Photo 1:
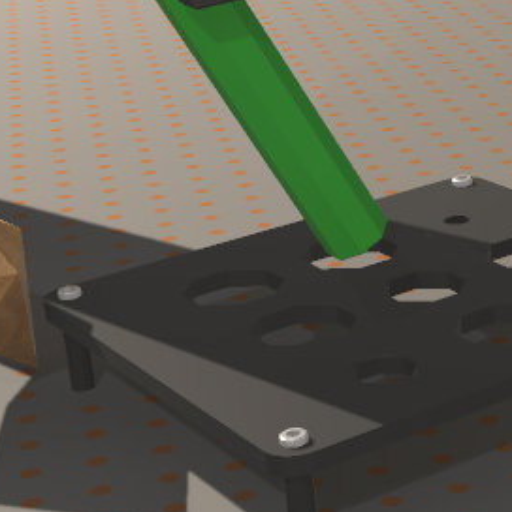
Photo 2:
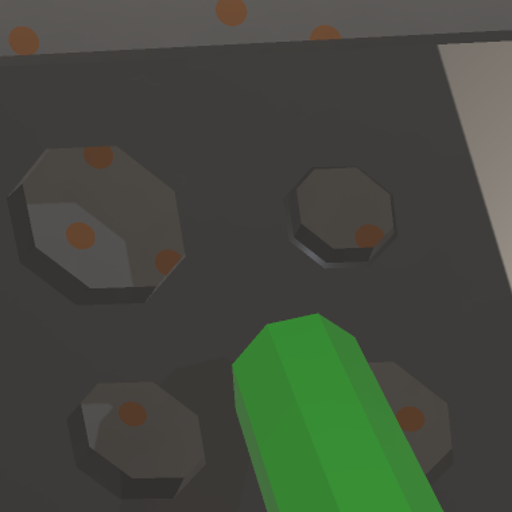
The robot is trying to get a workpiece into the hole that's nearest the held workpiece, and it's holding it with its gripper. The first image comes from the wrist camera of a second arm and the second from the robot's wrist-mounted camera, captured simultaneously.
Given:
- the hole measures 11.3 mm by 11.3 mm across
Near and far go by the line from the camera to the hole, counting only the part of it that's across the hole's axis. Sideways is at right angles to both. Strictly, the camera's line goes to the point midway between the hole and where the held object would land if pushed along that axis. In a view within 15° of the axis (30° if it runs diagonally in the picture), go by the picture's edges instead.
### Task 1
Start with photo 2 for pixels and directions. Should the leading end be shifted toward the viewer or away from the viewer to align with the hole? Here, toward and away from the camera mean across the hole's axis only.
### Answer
Toward
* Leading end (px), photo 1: [358, 238]
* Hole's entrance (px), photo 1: [383, 368]
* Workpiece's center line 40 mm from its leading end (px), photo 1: [240, 59]
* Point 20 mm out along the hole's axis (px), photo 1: [374, 263]
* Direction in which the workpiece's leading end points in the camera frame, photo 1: [0.43, 0.75, 0.51]
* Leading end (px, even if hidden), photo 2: [294, 369]
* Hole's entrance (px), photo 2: [340, 217]
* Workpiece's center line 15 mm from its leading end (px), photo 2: [335, 470]
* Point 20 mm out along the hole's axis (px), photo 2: [293, 314]
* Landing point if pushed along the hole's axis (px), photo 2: [350, 244]
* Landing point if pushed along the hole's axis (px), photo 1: [370, 364]
